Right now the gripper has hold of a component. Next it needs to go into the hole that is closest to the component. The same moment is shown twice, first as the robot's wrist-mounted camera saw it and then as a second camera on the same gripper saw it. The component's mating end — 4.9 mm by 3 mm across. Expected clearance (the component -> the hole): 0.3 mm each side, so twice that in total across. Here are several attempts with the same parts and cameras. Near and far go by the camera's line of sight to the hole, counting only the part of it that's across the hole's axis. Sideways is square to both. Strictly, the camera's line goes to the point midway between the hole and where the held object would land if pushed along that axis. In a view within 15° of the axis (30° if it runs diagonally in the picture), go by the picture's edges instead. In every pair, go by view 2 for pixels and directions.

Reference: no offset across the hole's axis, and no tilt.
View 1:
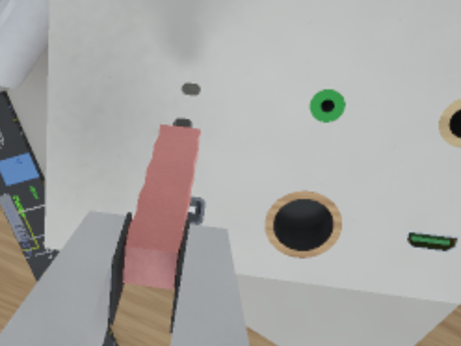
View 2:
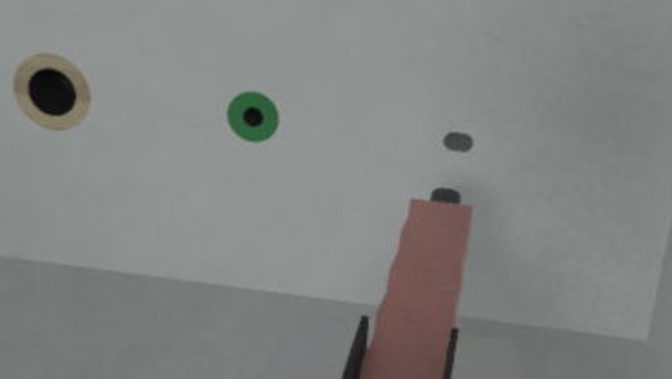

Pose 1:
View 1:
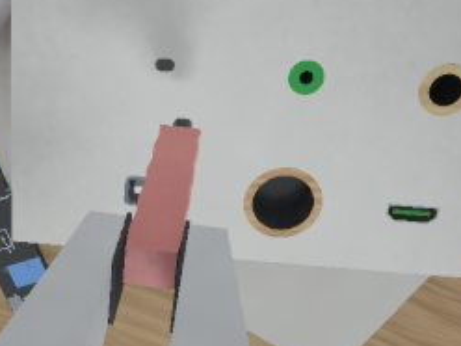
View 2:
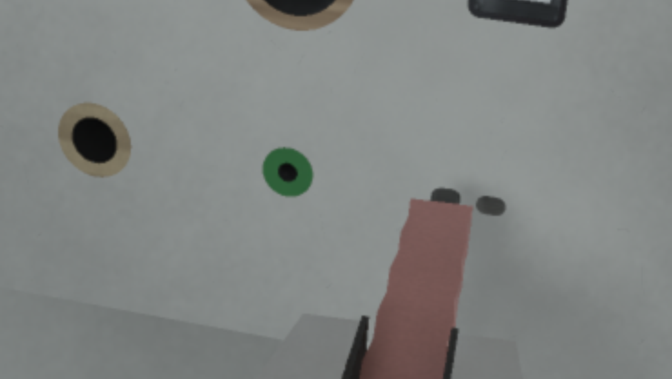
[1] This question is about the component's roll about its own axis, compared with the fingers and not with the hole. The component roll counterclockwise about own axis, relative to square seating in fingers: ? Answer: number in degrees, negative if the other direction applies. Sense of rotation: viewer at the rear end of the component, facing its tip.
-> 0
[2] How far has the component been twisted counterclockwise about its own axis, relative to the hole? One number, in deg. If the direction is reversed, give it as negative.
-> 0
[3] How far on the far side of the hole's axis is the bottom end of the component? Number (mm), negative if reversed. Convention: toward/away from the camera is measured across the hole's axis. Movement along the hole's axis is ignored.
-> -6.7
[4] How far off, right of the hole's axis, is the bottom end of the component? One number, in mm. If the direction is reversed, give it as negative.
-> -7.7
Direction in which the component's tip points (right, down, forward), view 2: [0.11, -0.46, 0.88]
